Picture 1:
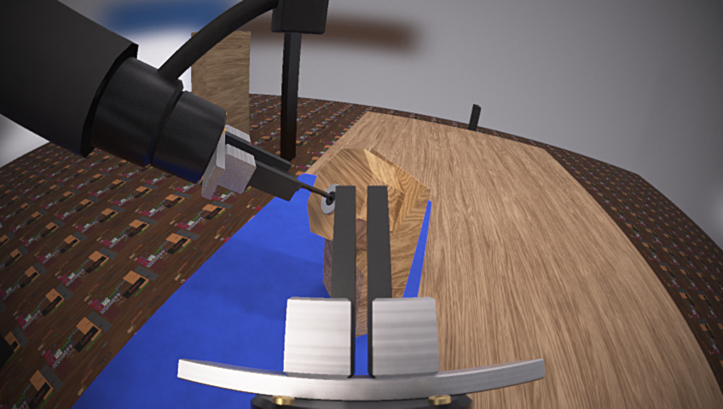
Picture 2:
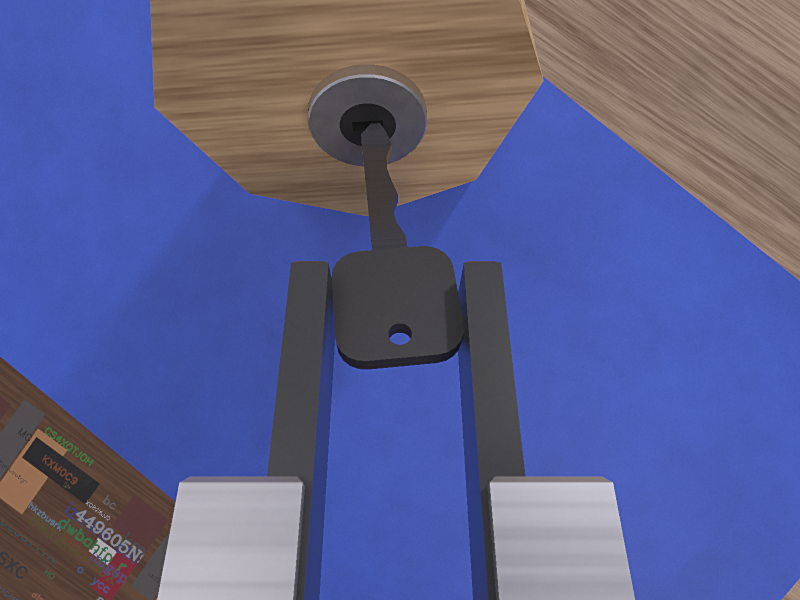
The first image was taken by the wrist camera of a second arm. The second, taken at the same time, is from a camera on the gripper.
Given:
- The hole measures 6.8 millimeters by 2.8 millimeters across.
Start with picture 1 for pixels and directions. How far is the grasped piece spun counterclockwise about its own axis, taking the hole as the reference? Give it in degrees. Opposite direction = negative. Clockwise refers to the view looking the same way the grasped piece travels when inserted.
-3.4
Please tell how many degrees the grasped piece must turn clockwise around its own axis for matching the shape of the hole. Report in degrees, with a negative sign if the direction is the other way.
-3.4
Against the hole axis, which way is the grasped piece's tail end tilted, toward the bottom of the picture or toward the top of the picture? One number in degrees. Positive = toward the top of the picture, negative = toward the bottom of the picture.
-1.1
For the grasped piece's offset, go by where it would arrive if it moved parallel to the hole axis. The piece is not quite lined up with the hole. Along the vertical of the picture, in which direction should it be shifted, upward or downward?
Downward
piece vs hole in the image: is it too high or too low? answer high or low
high
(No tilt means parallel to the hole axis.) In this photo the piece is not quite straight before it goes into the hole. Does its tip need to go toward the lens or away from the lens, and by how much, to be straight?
Toward the lens, 4.0°
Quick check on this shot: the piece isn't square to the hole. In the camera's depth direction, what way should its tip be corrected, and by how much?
Toward the camera, 4.0°
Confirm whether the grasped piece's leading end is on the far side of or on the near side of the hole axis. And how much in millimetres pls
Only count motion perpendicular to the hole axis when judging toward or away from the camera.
2.2 mm to the near side
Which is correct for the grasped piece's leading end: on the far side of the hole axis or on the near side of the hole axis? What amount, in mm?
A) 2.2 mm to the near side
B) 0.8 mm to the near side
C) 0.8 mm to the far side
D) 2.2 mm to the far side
A
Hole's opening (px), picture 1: (330, 198)
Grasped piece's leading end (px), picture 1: (330, 196)
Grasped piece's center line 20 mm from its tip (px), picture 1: (310, 188)
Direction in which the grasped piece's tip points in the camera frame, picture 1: [0.67, 0.28, 0.68]
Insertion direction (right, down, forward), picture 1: [0.71, 0.32, 0.63]
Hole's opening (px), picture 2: (367, 125)
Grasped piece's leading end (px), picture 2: (375, 128)
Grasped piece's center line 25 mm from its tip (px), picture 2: (386, 218)
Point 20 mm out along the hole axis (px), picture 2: (368, 195)
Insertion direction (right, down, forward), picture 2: [-0.03, -0.87, 0.50]
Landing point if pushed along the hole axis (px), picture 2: (375, 119)
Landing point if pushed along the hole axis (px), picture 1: (332, 197)
